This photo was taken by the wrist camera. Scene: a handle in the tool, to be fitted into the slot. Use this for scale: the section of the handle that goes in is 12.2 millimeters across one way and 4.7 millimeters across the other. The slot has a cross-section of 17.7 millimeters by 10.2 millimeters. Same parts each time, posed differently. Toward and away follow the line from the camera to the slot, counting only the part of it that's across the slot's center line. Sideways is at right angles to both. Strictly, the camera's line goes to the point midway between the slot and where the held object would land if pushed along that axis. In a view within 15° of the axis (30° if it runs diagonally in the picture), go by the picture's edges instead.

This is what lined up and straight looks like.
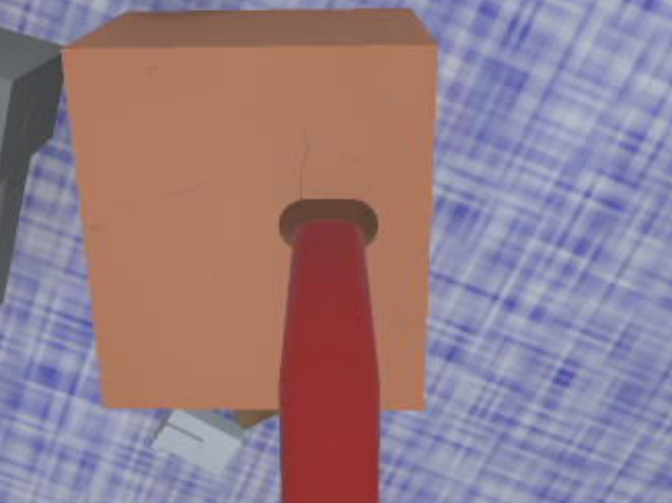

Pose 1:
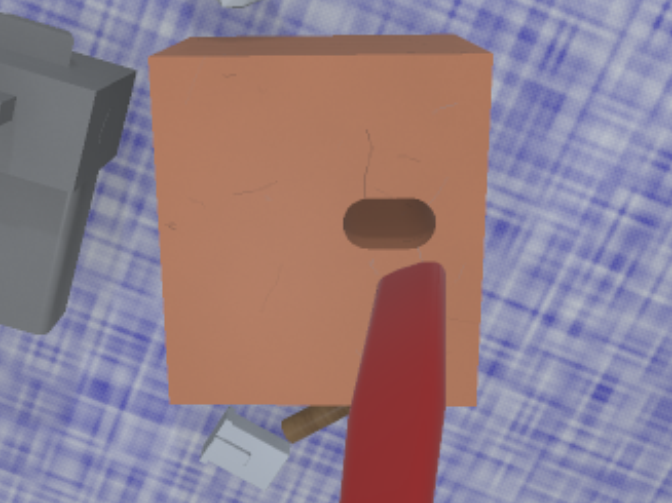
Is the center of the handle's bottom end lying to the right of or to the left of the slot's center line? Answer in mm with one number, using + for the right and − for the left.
1.9
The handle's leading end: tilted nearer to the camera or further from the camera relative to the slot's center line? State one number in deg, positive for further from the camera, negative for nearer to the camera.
2
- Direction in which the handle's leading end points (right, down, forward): [0.17, -0.25, 0.95]

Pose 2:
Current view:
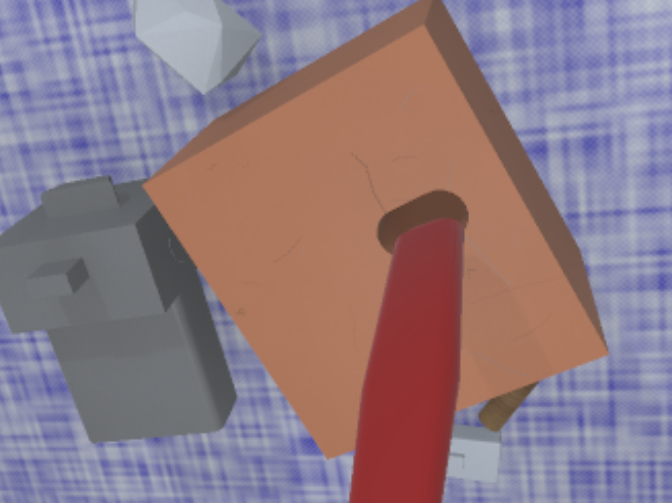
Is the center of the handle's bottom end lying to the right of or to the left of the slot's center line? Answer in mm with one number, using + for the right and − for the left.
1.6
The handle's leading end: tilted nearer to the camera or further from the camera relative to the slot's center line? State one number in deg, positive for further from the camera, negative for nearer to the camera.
1
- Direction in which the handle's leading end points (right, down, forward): [0.20, -0.33, 0.92]

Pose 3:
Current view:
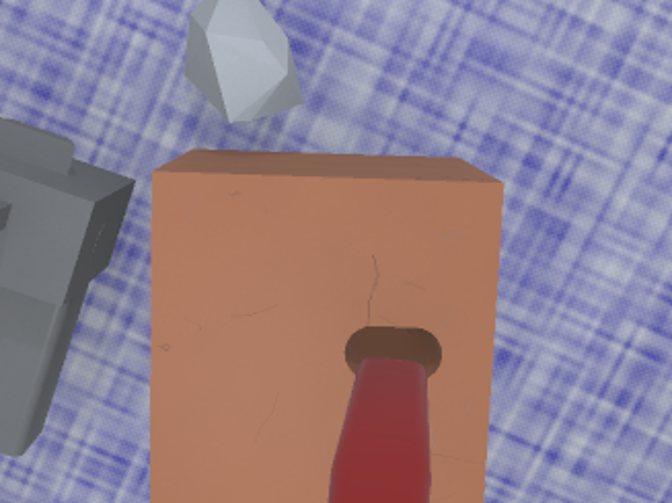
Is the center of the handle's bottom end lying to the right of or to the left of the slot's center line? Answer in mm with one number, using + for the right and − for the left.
-0.7
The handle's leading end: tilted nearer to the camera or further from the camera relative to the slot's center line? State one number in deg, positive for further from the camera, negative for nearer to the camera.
6
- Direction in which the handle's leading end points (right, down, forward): [0.14, -0.05, 0.99]

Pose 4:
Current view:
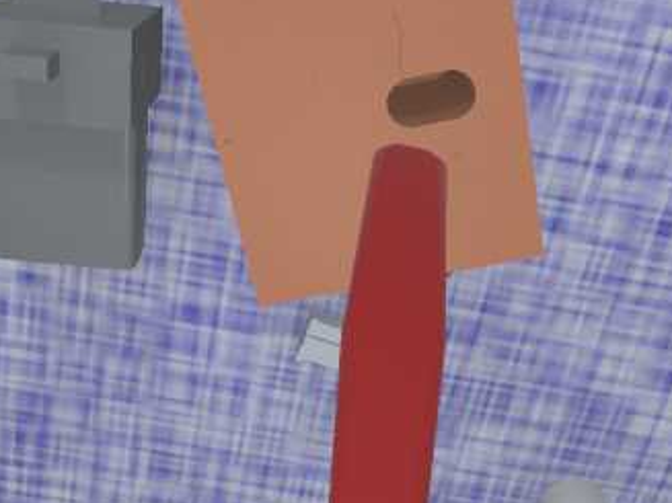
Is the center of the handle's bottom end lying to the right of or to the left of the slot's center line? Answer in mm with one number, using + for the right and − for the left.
-7.1
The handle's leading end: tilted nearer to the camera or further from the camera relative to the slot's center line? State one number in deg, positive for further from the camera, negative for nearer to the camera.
-5
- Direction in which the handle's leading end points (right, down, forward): [0.16, -0.48, 0.86]

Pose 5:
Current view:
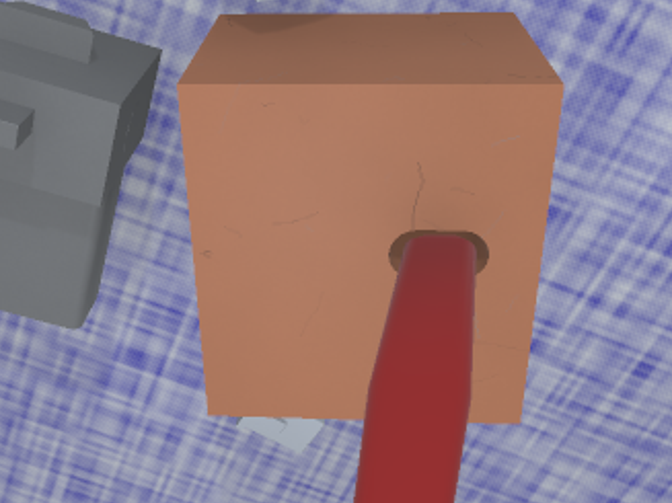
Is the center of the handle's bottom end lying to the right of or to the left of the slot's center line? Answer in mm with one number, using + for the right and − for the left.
0.8
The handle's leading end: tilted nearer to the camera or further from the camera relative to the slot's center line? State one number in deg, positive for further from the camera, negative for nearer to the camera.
10
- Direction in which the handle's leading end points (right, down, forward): [0.22, -0.31, 0.93]

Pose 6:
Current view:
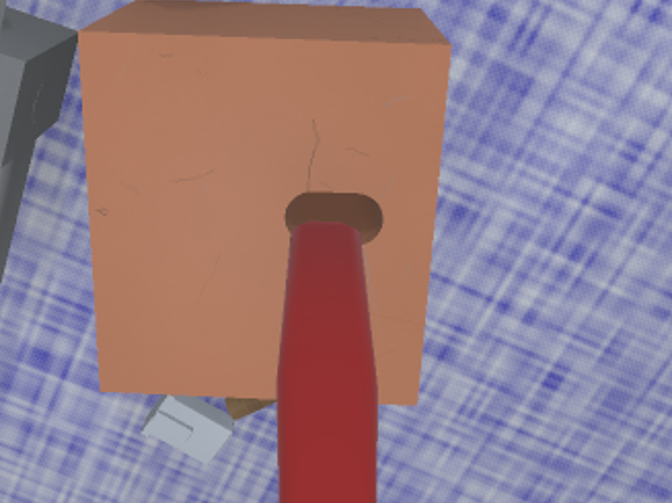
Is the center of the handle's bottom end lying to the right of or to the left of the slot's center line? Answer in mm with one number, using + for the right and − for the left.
-1.5
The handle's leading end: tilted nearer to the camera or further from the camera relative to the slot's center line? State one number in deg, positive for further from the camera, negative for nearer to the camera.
0
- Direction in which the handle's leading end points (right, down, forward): [0.03, -0.33, 0.94]

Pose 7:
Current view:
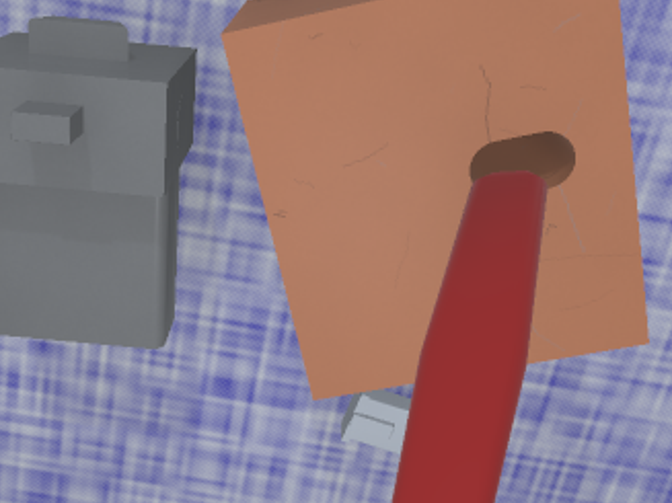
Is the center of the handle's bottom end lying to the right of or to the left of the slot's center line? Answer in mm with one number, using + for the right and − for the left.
-2.3
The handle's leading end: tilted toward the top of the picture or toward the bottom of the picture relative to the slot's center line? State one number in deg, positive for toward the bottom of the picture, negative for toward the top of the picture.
-7
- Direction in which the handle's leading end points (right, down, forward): [0.31, -0.43, 0.85]
